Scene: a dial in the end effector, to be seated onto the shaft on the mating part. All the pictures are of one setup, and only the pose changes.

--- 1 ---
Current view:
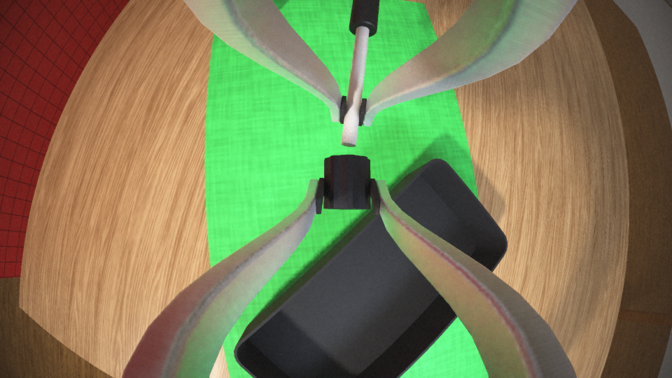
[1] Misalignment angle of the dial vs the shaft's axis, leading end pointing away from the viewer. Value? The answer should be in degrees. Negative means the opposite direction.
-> 0.8
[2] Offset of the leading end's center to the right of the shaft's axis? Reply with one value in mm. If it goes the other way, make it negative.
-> 0
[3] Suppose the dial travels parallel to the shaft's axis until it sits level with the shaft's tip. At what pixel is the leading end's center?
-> (349, 146)

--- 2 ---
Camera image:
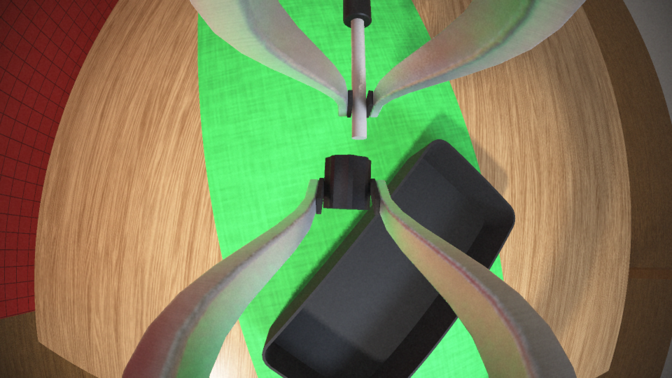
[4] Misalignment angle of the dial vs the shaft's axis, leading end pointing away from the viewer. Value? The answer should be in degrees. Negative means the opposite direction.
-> 2.5
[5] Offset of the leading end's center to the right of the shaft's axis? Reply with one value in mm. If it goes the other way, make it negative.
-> -5
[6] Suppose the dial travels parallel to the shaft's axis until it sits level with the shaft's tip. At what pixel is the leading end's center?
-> (348, 138)

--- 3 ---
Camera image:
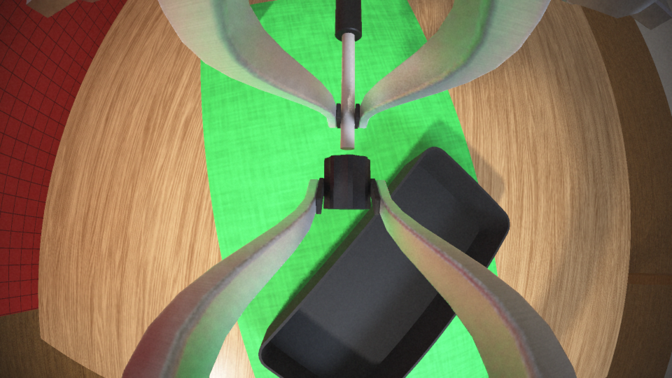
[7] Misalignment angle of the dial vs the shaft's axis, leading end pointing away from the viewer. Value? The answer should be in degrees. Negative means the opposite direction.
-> 2.1
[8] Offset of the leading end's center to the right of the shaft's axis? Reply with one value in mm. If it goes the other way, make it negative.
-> 0
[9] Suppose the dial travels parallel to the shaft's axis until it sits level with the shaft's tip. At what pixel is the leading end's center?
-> (347, 145)

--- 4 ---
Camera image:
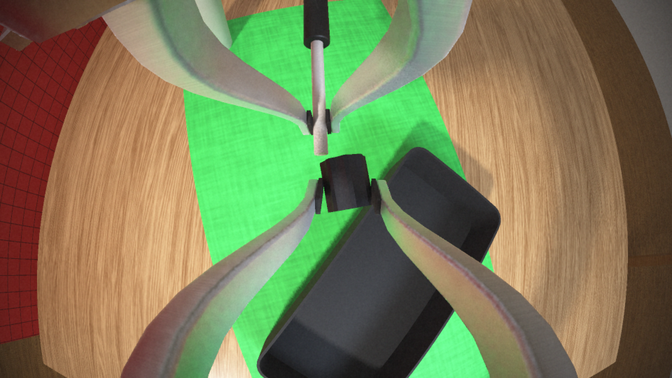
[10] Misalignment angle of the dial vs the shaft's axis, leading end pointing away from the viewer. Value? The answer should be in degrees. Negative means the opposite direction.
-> -0.5
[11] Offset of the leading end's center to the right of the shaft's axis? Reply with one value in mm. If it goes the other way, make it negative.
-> 9
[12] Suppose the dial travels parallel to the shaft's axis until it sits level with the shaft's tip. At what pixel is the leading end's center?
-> (341, 148)

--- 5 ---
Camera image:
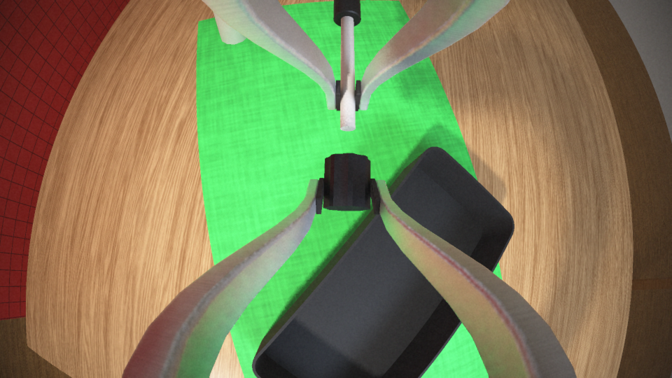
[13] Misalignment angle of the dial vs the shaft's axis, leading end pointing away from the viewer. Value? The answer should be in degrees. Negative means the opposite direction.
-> 3.0
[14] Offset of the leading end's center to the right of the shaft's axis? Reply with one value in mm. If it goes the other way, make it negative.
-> 0
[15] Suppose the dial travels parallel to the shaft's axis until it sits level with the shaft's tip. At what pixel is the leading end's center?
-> (347, 132)

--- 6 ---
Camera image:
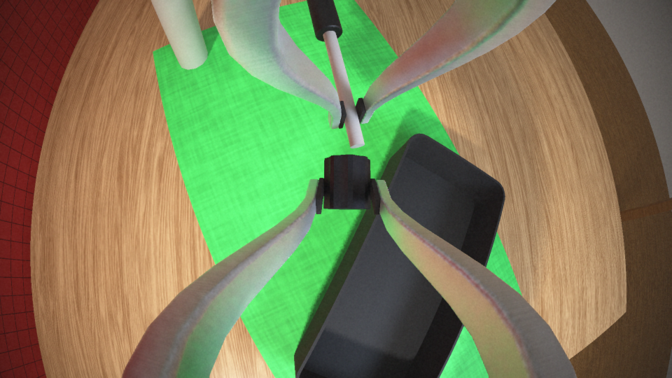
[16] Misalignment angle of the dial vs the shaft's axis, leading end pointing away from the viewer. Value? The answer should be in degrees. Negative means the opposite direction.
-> 1.6
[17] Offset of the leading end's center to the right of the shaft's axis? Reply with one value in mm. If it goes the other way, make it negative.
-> -5
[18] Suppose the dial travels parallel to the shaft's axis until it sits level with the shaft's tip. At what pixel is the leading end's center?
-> (344, 148)

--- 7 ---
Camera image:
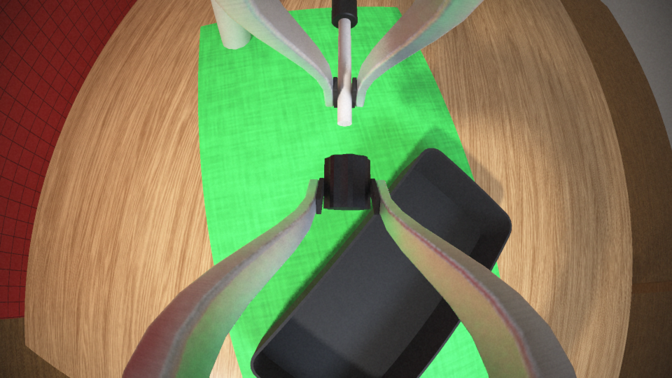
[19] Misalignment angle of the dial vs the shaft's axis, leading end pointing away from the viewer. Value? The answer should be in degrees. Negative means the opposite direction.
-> -1.3
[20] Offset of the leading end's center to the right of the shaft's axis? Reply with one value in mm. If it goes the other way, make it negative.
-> 1
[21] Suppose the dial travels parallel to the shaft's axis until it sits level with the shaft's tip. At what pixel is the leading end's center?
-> (347, 124)

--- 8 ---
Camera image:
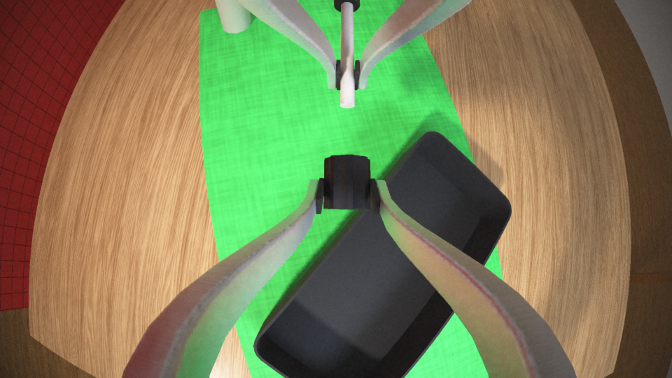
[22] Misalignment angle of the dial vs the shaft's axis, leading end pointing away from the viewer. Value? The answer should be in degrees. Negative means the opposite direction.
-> 0.0
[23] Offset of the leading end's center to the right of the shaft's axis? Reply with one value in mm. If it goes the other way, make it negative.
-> 0
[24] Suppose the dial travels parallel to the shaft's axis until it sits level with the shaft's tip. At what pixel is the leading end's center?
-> (347, 105)
